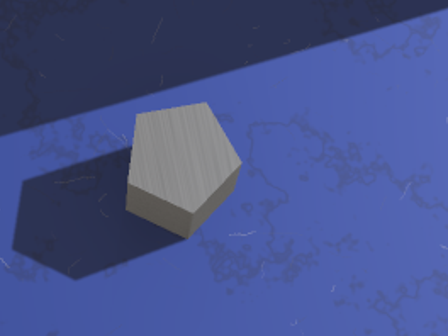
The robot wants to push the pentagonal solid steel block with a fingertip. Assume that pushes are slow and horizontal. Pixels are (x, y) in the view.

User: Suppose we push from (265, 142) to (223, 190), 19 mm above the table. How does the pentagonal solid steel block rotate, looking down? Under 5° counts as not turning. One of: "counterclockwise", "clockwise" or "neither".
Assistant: clockwise
